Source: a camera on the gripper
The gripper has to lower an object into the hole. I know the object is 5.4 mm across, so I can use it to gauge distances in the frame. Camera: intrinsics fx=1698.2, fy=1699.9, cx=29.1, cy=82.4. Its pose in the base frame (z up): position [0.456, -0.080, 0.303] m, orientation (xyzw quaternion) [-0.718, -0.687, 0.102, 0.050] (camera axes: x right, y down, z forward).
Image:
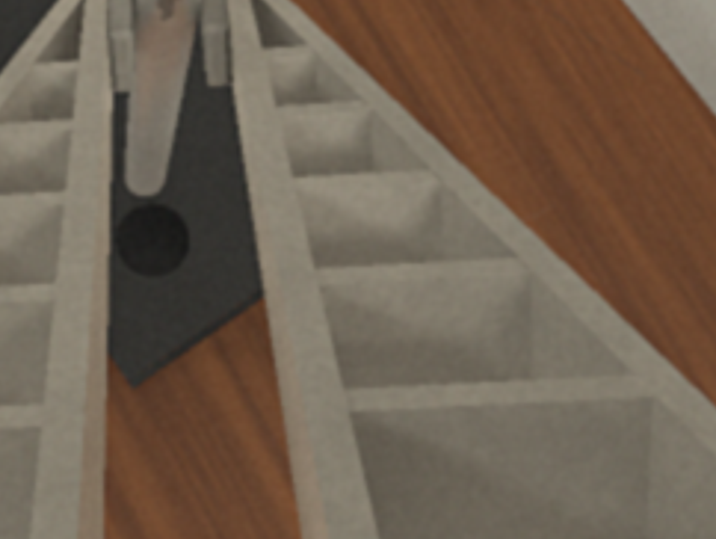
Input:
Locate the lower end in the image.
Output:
(144, 176)
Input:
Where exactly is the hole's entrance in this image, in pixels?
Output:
(152, 240)
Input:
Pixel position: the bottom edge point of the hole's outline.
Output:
(153, 277)
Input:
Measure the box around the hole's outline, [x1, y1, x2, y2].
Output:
[115, 203, 190, 277]
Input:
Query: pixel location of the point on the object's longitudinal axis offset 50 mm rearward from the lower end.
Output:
(154, 102)
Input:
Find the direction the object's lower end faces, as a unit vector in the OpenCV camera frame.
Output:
[0.05, 0.21, 0.98]
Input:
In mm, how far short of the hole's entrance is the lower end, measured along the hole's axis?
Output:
Unclear from nearly end-on: about 4 to 30 mm. A look from the side would settle it.
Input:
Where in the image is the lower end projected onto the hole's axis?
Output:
(152, 224)
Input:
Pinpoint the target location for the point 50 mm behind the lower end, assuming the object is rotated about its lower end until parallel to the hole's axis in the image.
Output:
(139, 102)
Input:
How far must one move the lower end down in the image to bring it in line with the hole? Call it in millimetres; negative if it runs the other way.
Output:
7
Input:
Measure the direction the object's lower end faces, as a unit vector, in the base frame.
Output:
[0.00, -0.03, -1.00]
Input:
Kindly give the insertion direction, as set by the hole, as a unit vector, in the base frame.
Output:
[0.00, 0.00, -1.00]
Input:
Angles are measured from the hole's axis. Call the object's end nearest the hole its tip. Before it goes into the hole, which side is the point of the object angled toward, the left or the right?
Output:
It's angled toward the left.
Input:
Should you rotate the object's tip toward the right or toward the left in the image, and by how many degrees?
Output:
Toward the right, 2°
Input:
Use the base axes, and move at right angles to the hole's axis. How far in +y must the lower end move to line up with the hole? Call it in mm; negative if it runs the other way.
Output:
1
